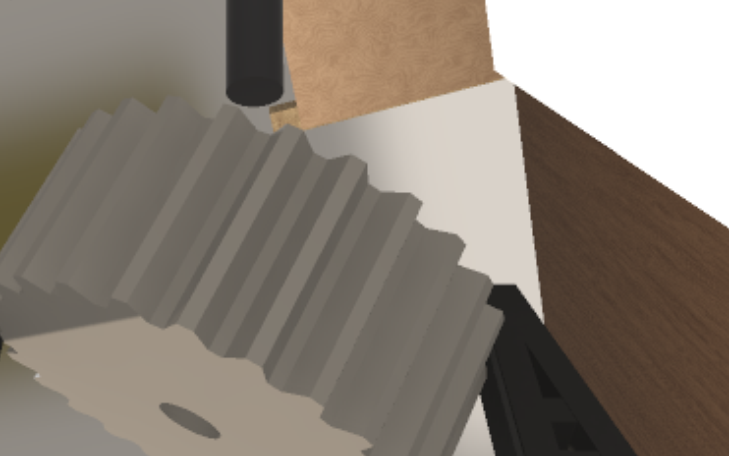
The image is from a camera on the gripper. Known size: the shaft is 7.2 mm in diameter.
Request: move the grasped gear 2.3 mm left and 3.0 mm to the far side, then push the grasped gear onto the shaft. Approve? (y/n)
No. Swing the grasped gear's back end 26° right and 7° to the far side, pivoting on its leading end. Then make that move, and push it straight on.
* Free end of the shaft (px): (254, 92)
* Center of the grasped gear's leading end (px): (275, 259)
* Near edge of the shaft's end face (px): (254, 76)
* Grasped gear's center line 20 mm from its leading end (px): (197, 407)
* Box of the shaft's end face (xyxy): [226, 76, 283, 106]
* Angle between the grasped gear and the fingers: 35°
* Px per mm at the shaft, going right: 8.1
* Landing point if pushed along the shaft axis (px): (273, 78)
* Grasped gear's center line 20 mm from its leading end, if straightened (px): (277, 429)
